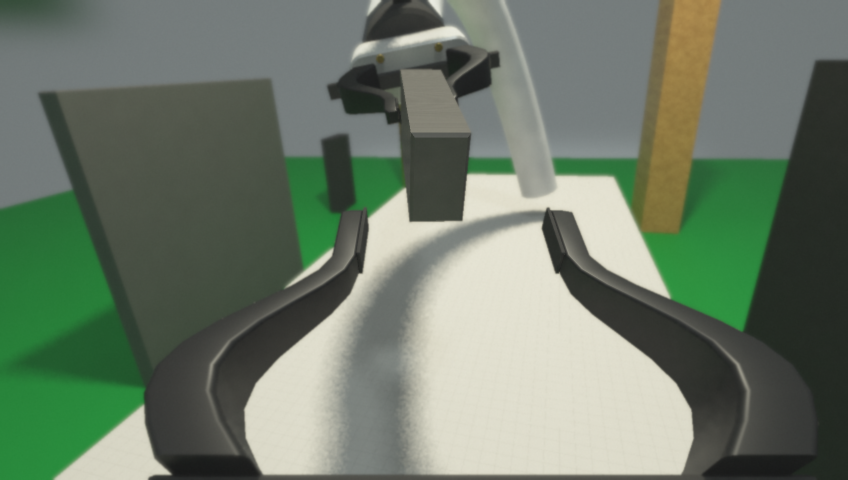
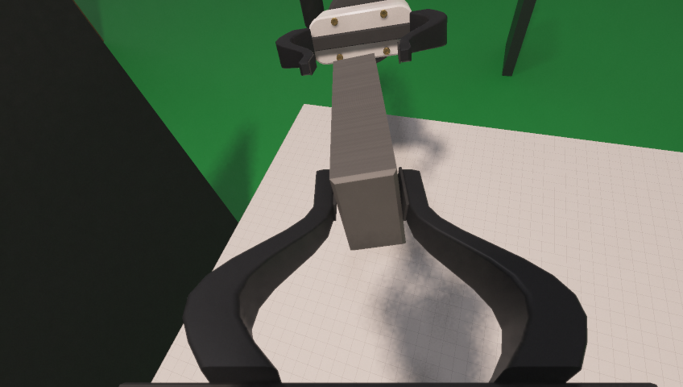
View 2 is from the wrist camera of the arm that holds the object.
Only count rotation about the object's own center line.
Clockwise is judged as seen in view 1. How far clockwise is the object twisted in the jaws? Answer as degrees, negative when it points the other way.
12
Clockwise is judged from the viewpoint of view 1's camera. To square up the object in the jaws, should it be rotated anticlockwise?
Yes
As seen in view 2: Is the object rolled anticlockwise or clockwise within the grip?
Anticlockwise
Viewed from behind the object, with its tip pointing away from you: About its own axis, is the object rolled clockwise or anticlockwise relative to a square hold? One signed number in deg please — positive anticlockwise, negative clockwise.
12
